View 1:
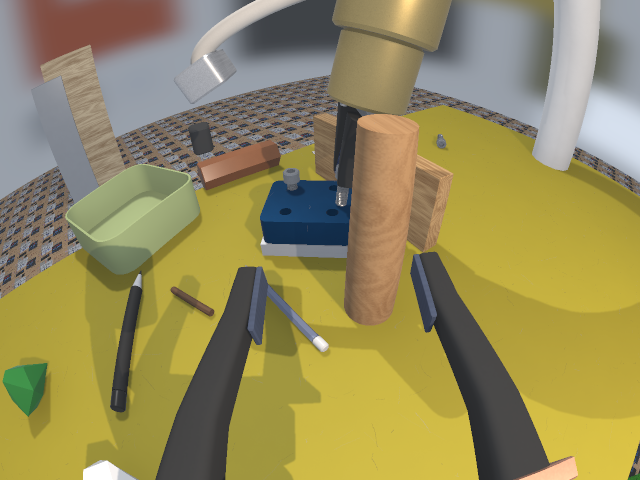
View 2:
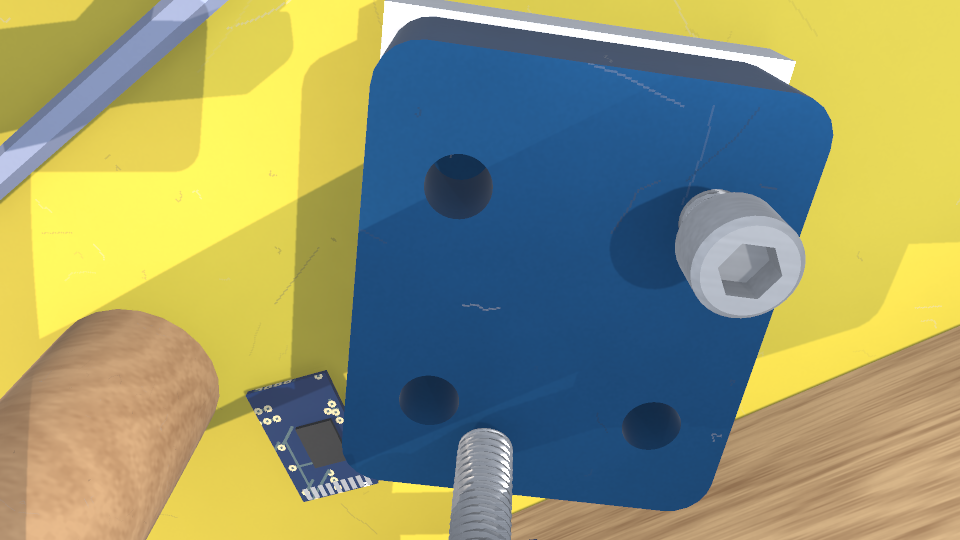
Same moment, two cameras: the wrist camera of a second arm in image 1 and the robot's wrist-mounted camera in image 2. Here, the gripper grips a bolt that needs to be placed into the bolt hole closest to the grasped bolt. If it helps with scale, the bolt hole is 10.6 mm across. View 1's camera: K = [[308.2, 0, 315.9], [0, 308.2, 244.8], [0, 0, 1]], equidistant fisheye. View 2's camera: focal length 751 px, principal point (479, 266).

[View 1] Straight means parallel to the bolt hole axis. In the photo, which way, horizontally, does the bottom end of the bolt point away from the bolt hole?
Left

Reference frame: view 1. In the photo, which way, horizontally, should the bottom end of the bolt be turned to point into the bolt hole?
Right

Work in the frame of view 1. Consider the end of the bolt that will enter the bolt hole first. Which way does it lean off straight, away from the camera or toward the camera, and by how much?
Away from the camera, 2°

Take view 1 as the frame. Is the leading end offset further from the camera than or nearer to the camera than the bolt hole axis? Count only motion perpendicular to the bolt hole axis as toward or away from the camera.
further

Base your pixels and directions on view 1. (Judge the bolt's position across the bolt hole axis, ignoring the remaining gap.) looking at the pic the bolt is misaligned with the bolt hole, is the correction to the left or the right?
to the left

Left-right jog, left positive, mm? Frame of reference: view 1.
7.4 mm
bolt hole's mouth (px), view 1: (332, 212)
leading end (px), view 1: (341, 203)
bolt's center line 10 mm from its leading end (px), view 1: (342, 193)
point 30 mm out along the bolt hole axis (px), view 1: (332, 181)
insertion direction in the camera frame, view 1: [0.04, 0.75, 0.66]
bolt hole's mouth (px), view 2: (429, 400)
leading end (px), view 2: (485, 447)
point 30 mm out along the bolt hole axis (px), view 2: (416, 528)
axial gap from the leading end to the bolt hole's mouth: 2.1 mm
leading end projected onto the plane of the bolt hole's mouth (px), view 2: (485, 439)
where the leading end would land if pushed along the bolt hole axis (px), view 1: (341, 205)
